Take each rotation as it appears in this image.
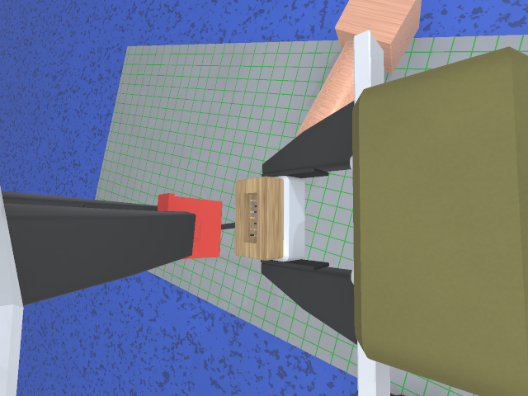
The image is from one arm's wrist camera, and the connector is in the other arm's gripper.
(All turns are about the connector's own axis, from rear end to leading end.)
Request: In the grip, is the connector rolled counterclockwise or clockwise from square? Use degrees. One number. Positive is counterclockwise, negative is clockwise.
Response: 9

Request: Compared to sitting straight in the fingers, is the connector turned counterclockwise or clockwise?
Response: Counterclockwise
